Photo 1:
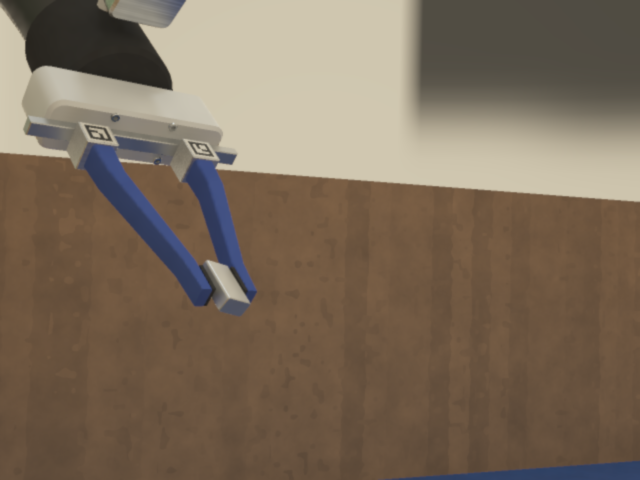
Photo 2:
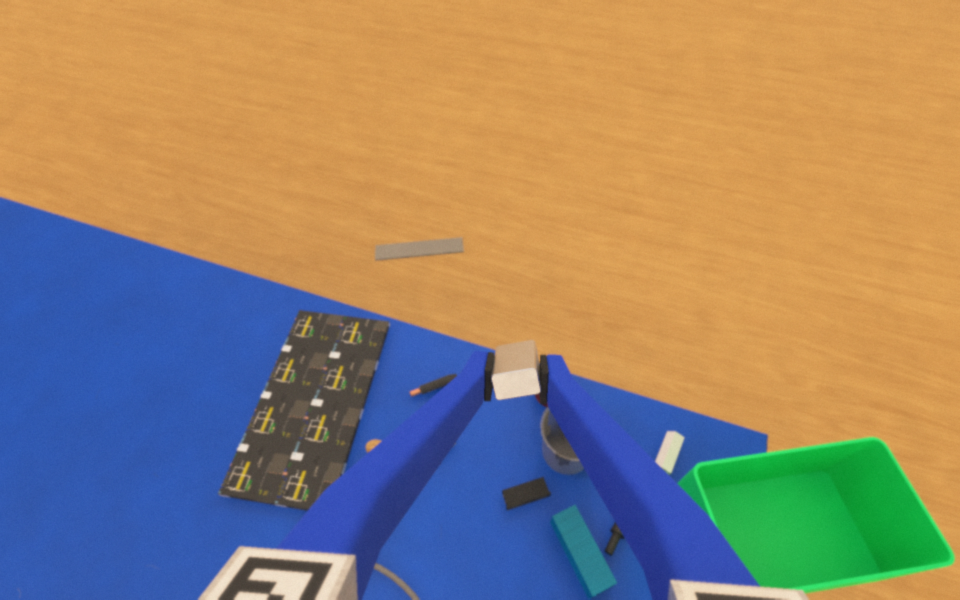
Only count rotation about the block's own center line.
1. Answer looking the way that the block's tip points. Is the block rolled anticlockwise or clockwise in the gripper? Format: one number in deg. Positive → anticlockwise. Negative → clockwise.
13

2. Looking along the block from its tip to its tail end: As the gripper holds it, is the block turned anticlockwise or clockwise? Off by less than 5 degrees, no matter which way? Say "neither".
clockwise

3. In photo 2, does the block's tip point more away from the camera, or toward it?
away

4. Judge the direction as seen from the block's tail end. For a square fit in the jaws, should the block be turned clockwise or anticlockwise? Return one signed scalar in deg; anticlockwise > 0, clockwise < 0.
-13

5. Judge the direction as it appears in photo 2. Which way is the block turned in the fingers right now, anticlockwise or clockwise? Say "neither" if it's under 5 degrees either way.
anticlockwise
